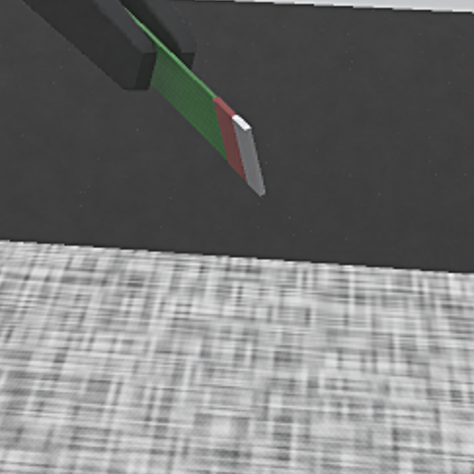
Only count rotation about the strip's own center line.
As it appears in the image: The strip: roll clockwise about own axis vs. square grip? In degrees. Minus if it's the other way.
-26.3
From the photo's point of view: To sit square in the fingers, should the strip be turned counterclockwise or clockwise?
Clockwise
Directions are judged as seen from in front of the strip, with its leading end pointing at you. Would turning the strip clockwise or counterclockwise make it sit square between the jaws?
Clockwise
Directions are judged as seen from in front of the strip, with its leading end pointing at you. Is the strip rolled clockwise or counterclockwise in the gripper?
Counterclockwise
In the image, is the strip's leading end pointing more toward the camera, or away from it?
Toward
